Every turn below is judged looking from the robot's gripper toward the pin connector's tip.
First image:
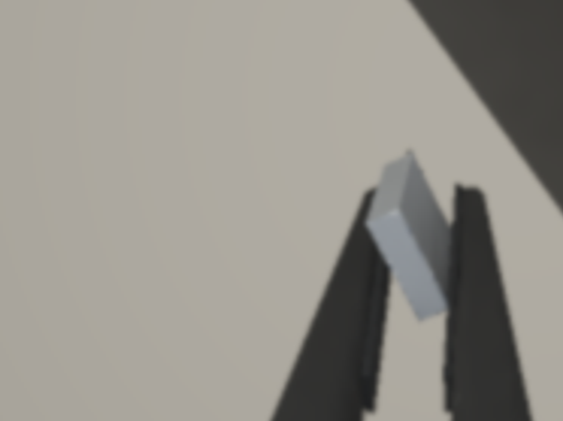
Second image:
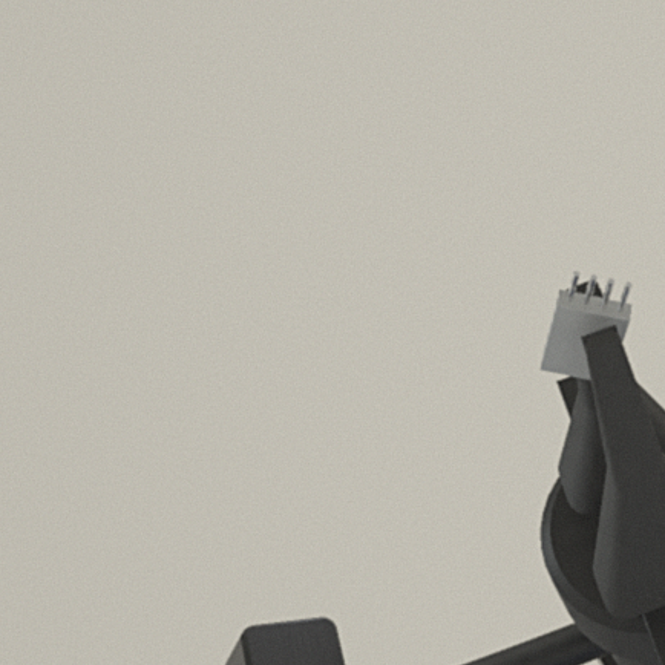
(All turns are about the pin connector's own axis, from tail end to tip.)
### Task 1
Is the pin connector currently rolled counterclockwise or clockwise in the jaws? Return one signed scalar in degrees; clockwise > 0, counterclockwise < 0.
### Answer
-24.8

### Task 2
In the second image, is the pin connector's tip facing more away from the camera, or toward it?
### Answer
Toward
